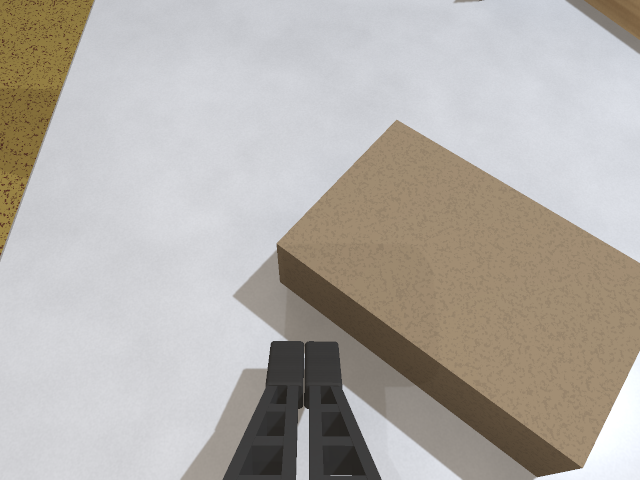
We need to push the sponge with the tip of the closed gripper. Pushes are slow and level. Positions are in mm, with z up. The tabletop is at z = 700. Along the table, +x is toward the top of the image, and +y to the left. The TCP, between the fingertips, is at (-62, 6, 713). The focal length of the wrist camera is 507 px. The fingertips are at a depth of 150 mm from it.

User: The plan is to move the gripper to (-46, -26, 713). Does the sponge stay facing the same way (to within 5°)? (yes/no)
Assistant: yes

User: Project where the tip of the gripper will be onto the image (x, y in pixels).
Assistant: (406, 305)

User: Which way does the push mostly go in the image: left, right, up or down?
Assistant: right

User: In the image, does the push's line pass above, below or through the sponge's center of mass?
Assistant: Through it
